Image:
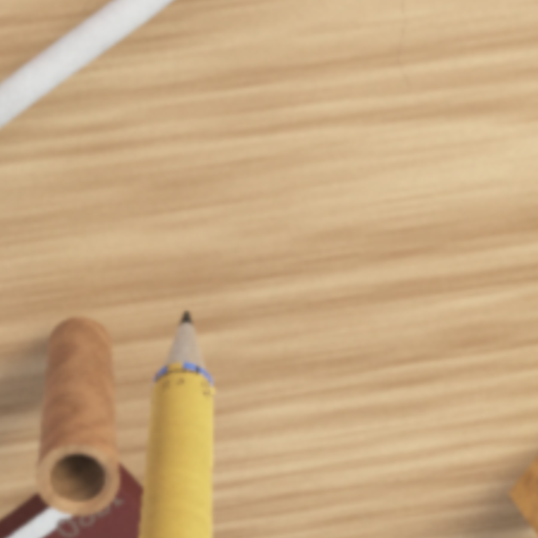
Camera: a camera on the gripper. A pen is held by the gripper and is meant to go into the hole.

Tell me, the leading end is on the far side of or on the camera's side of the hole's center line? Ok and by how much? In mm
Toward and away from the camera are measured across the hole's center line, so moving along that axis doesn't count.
Camera's side, 34.9 mm
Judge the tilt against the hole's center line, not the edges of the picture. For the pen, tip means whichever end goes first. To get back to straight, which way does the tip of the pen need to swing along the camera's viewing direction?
Away from the camera
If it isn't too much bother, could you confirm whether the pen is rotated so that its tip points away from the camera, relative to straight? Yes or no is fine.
No
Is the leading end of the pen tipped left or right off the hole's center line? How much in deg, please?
Right, 7 degrees
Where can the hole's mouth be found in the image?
(77, 480)
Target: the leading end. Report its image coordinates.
(186, 312)
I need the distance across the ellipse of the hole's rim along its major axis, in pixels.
56 px
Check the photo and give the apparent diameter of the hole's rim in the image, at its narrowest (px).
48 px
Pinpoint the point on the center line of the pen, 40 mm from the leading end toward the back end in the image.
(178, 471)
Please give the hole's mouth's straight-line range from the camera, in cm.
19.4 cm
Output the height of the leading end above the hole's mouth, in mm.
7.2 mm
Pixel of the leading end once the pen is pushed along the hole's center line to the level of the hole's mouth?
(183, 297)
